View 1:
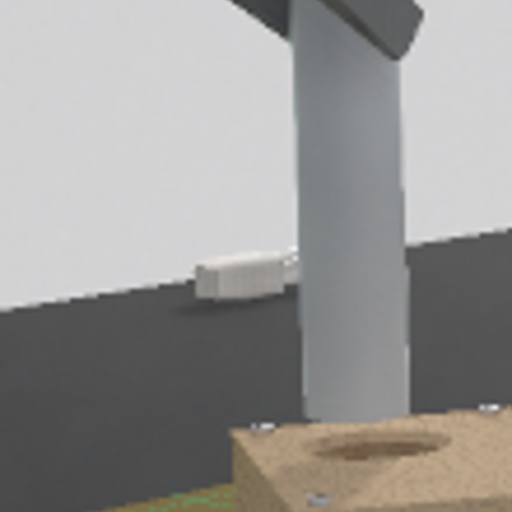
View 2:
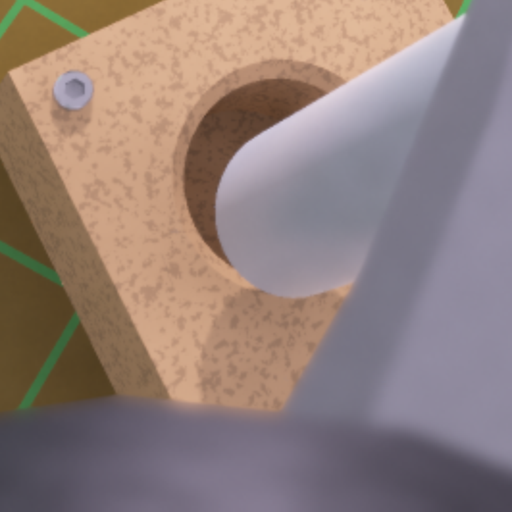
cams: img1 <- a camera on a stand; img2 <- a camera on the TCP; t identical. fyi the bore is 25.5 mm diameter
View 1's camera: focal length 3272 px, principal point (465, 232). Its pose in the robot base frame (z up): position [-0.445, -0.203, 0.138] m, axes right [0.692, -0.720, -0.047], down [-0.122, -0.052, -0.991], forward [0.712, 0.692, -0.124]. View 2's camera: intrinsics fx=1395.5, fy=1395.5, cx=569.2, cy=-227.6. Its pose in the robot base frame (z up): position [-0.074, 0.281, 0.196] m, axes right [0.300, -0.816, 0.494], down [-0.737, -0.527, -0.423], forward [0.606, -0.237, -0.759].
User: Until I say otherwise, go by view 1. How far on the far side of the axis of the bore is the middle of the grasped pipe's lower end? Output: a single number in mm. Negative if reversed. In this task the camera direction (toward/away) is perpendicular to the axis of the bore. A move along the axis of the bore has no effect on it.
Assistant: -5.0
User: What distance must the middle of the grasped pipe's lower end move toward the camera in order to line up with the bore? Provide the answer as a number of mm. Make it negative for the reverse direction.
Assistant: -5.0
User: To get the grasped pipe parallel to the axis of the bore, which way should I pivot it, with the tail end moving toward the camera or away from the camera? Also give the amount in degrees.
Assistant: away, 2°
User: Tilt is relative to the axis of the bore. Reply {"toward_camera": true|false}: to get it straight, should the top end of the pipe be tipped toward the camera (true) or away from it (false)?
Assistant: {"toward_camera": false}
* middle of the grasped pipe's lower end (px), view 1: (357, 413)
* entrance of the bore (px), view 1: (376, 444)
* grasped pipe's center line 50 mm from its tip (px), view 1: (349, 152)
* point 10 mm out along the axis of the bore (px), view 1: (374, 393)
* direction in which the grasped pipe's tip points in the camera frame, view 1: [0.03, 0.99, 0.15]
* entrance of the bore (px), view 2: (287, 173)
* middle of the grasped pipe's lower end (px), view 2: (296, 209)
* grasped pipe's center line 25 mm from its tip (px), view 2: (382, 171)
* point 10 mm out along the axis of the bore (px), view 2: (315, 156)
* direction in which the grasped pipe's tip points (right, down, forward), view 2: [-0.52, 0.40, 0.75]
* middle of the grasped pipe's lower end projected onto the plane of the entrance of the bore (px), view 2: (276, 220)
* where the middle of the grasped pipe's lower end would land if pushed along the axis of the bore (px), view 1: (359, 450)
